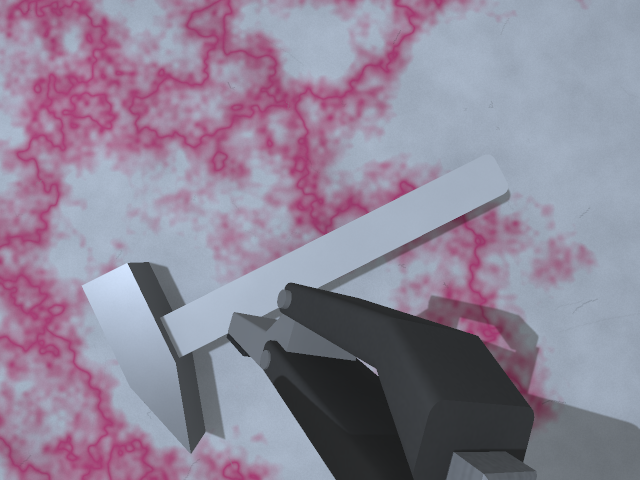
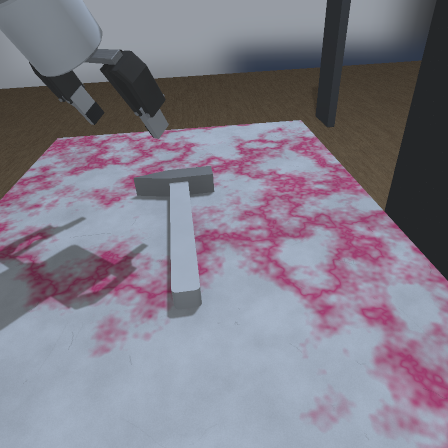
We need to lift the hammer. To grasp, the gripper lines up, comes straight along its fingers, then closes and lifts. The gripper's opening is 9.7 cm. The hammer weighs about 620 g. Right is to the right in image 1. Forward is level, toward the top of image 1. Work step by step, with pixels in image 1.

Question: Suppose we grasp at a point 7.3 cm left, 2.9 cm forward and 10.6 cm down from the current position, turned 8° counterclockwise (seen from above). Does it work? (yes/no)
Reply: Open fingertips: (128, 414) and (151, 253)
Their height above the table: 1.1 cm
Way in: clear.
The fingers overlap it by 2.6 cm from their tips.
Width at the pads: 7.8 cm
Once gripped, the pads press on it head-on.
Weight: about 620 g
Center of mass: (171, 330)
The pads can hold that.
Answer: yes
